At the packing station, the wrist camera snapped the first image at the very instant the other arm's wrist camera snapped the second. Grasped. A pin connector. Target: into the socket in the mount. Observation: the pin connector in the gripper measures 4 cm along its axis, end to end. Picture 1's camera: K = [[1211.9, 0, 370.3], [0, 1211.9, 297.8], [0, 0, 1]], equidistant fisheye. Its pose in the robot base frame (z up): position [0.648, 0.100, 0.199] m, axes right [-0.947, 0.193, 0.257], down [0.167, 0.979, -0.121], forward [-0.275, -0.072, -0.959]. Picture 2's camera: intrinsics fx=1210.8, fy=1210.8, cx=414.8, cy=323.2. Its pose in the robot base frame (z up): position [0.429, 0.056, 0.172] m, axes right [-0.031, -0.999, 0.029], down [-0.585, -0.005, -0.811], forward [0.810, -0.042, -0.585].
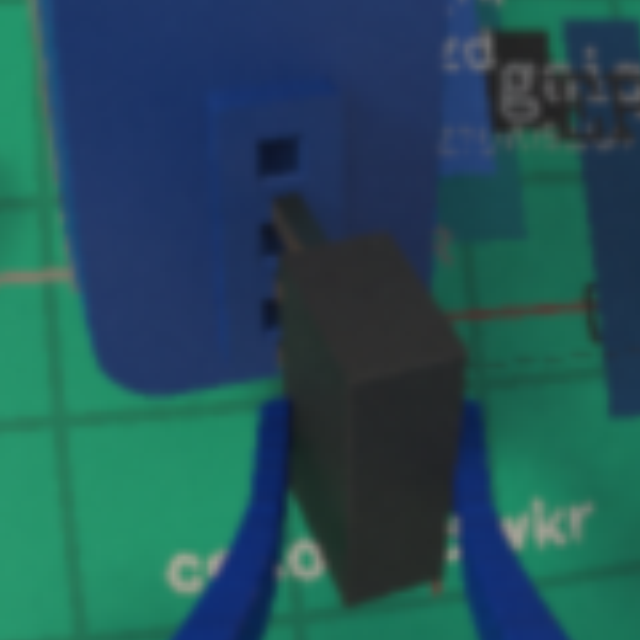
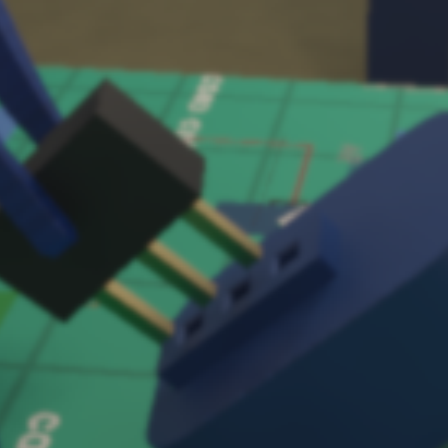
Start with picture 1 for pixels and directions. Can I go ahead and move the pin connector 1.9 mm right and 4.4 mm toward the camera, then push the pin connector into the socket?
No. Swing the pin connector's back end 4 deg toward the camera, pivoting on its leading end. Then make that move, and guide it straight in.
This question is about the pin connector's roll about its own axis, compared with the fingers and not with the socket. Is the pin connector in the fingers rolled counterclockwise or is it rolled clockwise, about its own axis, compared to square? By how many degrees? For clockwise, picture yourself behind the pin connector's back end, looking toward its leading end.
Clockwise, 1 deg
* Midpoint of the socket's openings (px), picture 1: (283, 240)
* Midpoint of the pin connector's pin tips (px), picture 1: (287, 280)
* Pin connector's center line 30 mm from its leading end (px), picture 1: (370, 433)
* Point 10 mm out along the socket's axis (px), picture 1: (304, 281)
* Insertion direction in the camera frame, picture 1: [-0.32, -0.55, 0.77]
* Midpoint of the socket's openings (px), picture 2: (237, 292)
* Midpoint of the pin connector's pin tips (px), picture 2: (209, 297)
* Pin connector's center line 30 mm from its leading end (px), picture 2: (77, 199)
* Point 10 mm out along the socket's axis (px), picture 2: (198, 257)
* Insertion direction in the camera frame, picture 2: [0.63, 0.62, 0.47]
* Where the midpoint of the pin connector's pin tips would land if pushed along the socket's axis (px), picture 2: (218, 305)
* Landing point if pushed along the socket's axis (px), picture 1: (282, 271)
